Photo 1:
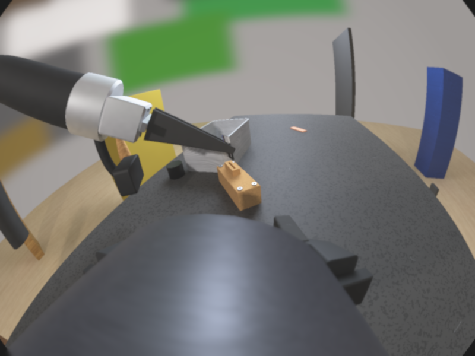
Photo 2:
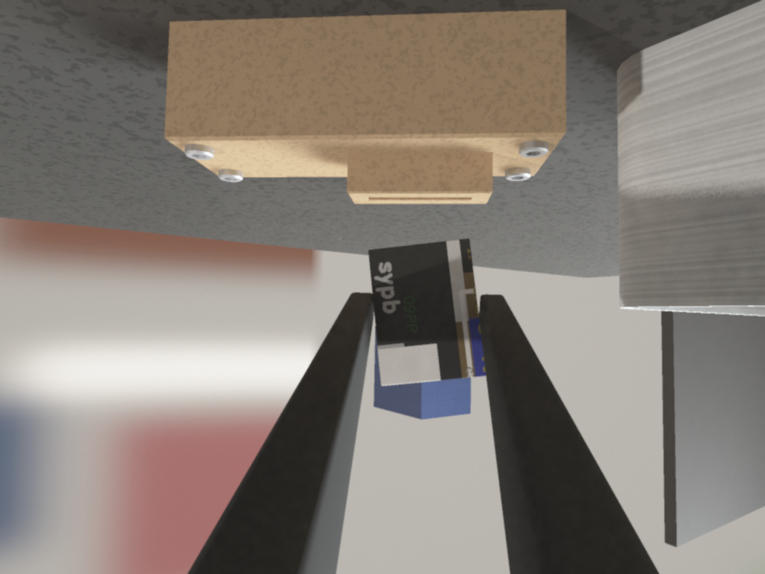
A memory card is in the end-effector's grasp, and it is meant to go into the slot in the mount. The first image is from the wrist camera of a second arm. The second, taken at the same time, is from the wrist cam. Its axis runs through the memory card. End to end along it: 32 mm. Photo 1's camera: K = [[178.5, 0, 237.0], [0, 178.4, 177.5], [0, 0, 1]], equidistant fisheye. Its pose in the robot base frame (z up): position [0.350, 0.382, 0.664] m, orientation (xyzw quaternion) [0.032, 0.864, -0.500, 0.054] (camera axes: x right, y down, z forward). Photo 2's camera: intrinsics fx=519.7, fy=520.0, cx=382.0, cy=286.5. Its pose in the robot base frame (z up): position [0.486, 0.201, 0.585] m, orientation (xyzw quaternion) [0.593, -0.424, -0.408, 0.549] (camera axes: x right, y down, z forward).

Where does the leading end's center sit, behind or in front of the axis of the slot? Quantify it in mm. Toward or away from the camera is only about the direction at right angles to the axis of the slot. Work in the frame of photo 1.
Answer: 0 mm

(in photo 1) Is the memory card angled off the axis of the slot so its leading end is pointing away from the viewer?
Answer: No

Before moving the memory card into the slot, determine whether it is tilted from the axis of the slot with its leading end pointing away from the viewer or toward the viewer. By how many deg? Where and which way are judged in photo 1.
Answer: Toward, 6 degrees

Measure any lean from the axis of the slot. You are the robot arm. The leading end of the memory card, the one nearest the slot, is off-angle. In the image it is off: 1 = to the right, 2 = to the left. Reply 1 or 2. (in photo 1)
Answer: 1

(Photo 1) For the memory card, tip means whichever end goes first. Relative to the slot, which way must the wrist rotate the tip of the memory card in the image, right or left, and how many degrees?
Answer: Left, 5 degrees

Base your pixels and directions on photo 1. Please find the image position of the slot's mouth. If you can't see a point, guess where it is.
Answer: x=231, y=165

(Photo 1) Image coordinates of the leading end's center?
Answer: x=230, y=158

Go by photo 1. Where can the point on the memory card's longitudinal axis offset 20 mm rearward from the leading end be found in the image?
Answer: x=227, y=144

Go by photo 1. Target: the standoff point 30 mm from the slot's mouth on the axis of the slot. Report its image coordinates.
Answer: x=228, y=145

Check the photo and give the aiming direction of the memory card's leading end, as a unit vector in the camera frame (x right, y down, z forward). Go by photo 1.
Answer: [0.22, 0.89, 0.40]

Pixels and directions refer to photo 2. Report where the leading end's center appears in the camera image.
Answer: x=418, y=244

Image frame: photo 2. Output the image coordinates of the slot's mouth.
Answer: x=419, y=198

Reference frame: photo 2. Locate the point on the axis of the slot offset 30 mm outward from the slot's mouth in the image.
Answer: x=417, y=324

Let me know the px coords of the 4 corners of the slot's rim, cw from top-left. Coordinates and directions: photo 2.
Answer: x=367, y=197, x=471, y=197, x=470, y=200, x=368, y=200

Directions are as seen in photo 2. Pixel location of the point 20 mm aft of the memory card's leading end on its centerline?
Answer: x=427, y=328

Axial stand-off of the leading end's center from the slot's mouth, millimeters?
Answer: 11 mm

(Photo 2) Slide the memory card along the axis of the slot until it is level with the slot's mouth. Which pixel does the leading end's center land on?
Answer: x=419, y=198

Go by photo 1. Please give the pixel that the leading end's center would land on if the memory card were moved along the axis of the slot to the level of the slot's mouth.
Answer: x=231, y=165

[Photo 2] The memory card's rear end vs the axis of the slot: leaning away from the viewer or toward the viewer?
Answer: Toward

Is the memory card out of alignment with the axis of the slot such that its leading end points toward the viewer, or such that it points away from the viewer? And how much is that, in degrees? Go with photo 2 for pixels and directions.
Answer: Away, 3 degrees

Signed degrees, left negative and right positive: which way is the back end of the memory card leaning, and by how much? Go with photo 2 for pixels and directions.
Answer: +7°

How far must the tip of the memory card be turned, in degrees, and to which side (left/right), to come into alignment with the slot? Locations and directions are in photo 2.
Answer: 7 degrees, right
